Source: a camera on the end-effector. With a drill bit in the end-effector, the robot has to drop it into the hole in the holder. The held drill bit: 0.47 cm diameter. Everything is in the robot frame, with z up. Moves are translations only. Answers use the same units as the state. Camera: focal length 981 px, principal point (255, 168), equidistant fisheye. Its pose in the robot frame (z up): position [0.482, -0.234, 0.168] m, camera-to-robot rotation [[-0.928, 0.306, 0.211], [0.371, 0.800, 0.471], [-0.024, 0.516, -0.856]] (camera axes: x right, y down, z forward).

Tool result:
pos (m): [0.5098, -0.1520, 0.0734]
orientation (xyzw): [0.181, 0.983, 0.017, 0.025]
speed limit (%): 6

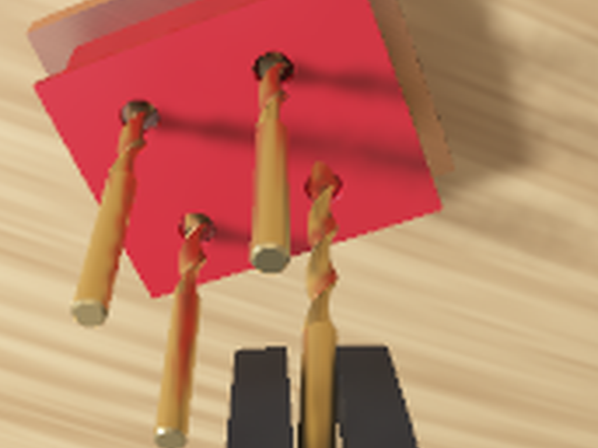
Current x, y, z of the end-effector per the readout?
[0.5098, -0.1520, 0.0734]
